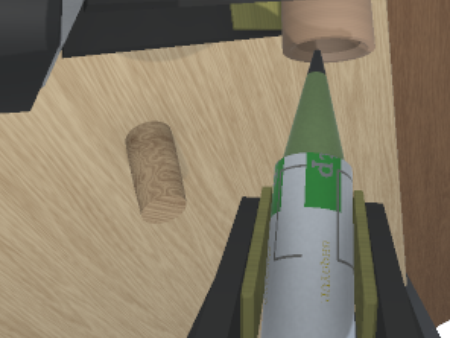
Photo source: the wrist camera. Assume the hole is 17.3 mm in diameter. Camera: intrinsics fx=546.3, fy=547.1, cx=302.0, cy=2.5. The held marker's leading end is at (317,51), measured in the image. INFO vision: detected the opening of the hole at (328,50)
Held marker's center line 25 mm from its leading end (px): (314,142)
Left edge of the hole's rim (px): (296,52)
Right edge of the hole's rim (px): (361,48)
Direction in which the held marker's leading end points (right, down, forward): [0.05, -0.75, 0.66]
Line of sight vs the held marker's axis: 53.8°
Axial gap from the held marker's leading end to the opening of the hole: 1.9 mm
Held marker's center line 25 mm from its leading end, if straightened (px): (322,153)
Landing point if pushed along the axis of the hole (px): (317,44)
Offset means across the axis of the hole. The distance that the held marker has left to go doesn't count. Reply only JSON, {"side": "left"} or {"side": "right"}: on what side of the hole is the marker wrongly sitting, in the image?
{"side": "left"}
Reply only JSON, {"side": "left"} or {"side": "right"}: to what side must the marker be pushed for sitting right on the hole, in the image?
{"side": "right"}
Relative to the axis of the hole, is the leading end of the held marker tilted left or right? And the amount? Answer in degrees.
3.8° right
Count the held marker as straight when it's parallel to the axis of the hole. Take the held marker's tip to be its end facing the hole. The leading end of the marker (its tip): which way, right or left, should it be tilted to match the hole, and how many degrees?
Left, 3.8°
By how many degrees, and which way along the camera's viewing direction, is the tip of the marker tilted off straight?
19.9° away from the camera
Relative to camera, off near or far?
Near
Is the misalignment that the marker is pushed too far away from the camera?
No
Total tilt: 20.3°
